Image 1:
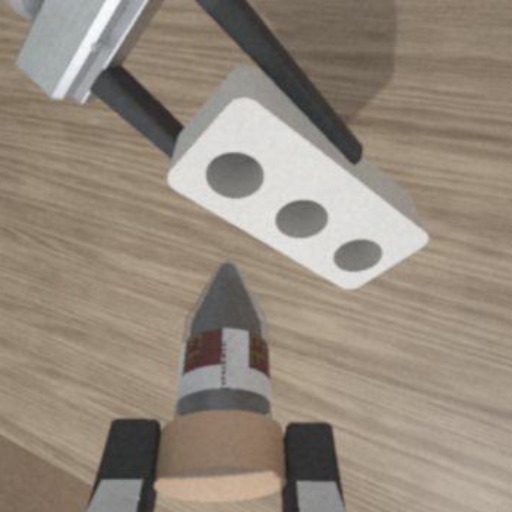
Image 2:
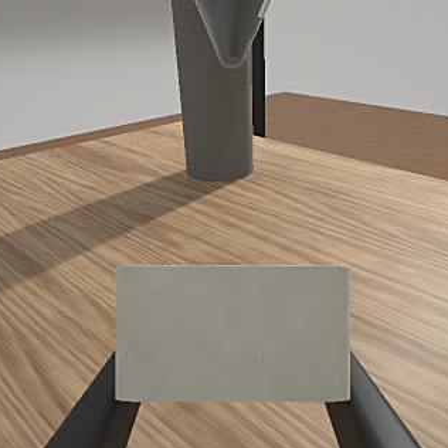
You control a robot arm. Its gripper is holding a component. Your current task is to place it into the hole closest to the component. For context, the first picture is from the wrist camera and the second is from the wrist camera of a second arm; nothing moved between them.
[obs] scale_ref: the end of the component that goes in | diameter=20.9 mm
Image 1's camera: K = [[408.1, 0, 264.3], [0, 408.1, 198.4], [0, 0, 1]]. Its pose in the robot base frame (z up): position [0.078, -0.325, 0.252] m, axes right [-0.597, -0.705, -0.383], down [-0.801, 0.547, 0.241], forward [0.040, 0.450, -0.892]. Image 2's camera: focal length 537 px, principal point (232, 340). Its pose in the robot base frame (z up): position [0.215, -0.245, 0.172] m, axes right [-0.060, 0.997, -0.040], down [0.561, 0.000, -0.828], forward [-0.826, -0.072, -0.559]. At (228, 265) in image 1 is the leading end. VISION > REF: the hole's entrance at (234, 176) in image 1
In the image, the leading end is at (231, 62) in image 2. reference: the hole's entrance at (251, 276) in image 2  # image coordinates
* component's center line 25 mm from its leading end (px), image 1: (225, 347)
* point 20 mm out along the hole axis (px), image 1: (232, 210)
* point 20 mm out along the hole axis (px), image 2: (251, 194)
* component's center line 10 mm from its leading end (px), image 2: (232, 21)
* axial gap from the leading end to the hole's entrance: 50.1 mm
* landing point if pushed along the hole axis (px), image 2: (231, 274)
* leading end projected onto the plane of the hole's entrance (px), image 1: (235, 164)
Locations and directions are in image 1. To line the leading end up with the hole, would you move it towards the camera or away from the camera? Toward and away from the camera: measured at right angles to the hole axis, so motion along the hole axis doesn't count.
away
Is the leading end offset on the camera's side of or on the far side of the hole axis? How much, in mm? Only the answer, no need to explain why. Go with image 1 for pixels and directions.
5.9 mm to the camera's side
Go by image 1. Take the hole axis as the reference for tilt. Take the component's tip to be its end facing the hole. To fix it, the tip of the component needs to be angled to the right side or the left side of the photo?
It needs to be angled to the right side.
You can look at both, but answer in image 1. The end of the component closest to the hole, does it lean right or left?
It leans left.
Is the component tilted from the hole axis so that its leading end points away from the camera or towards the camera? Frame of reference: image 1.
towards
